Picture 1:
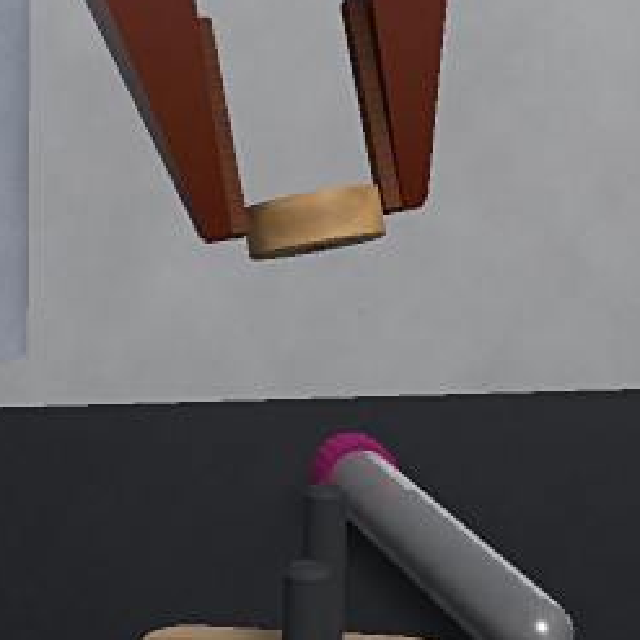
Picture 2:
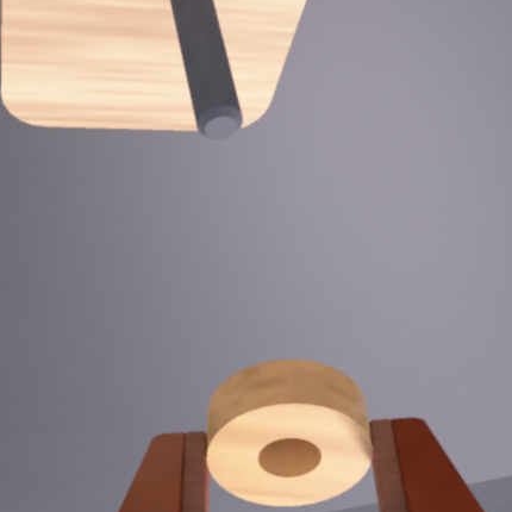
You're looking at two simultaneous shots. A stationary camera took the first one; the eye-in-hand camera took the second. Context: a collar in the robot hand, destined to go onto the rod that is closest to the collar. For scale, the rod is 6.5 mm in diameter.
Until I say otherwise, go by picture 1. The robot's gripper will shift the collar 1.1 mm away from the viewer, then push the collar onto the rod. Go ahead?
Not yet. Tilt the collar's rear end 11.7° to the right and 14.3° toward the viewer, pivoting on its leading end. Then make that move, and guide it straight on.
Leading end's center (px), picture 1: x=318, y=247
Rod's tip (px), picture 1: x=308, y=565
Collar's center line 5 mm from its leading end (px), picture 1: x=311, y=209
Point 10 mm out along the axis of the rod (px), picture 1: x=309, y=491
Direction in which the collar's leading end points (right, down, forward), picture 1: [0.18, 0.98, -0.10]
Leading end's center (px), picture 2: x=286, y=412
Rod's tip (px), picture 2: x=221, y=128
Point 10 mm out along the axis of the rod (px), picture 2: x=234, y=184
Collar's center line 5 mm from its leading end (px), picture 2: x=288, y=447
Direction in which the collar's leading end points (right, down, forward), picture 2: [-0.02, -0.68, 0.73]
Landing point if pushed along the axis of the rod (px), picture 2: x=221, y=133
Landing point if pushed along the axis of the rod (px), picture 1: x=310, y=567
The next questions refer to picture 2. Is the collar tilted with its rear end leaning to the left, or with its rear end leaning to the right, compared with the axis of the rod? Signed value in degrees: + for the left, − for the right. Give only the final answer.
6.9
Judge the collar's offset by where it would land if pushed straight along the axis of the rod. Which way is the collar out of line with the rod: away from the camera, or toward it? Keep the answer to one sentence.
It is out of line away from the camera.
